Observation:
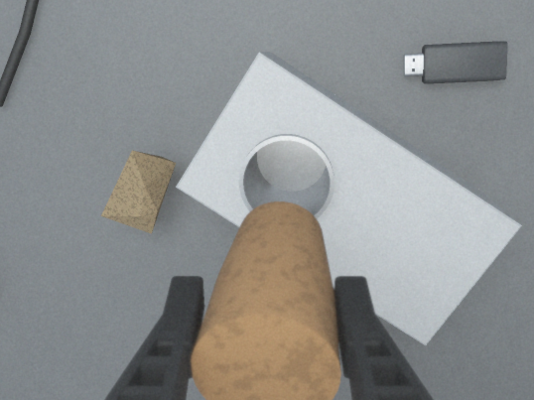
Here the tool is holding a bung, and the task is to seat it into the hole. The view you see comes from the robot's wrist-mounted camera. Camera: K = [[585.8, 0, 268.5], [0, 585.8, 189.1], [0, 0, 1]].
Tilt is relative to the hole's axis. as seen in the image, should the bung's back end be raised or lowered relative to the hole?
it should be raised.
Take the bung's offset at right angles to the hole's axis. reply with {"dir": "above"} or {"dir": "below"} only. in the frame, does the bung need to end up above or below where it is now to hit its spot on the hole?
{"dir": "above"}
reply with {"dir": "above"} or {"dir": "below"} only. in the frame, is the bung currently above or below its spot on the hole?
{"dir": "below"}
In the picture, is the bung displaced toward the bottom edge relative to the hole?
Yes
